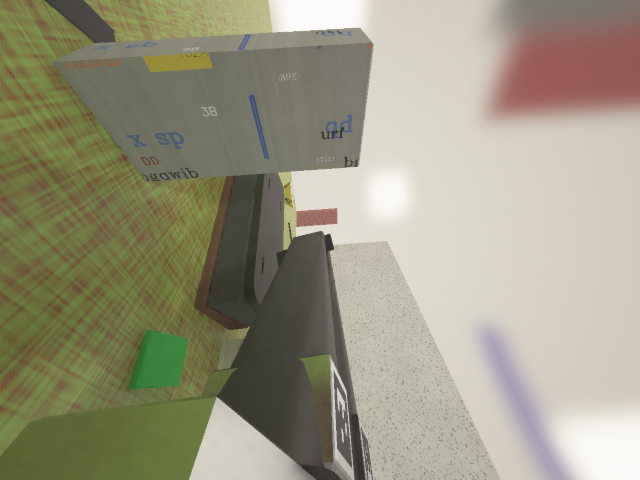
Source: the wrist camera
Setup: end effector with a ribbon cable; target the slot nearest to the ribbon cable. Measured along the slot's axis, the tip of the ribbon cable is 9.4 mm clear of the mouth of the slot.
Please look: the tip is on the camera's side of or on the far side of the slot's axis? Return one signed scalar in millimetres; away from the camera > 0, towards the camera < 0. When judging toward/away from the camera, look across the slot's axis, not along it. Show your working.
Tip at (277, 260), slot at (262, 265)
Gap along the axis ≈ 9.4 mm
Pushed straight in, it lands at (262, 263)
Its miss has a component of 0.7 px towards the camera
Scale that way ≈ 0.65 px/mm
Offset = 0.7 / 0.65 = 1.1 mm
Answer: -1.1
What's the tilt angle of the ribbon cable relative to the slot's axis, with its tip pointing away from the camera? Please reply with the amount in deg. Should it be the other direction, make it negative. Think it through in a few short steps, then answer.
If it were straight, the ribbon cable would be seen about 73° from end-on
It's seen about 65° from end-on
Its back end leans 73 - 65 = 8° towards the camera, so its tip points away from the camera
Answer: 8
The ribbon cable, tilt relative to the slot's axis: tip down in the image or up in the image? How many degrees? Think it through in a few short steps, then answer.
Tip at (277, 260)
30 mm back along its center line: (326, 243)
If it were straight, that would be at (329, 252)
The difference has a component of 9.5 px up in the image
At about 1.83 px/mm, that's 9.5 / 1.83 = 5.2 mm
Its back end leans asin(5.2 / 30) = 10° that way, so its tip points down in the image
Answer: 10 degrees down
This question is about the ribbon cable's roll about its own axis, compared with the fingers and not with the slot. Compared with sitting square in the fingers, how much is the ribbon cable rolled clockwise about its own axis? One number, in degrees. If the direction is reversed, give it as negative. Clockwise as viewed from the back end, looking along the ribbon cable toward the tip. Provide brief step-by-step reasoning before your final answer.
Across its tip, its midline runs from (276, 253) to (278, 268)
Square in the fingers, that would run from (279, 255) to (276, 266)
So it's rolled about 32° counterclockwise
Answer: -32
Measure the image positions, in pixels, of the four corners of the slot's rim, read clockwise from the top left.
(263, 256), (264, 257), (262, 274), (261, 273)
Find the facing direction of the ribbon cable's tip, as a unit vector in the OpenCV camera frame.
[-0.91, 0.33, 0.24]
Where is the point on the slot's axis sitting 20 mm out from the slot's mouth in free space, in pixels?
(296, 260)
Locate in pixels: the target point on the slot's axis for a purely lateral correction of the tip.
(278, 262)
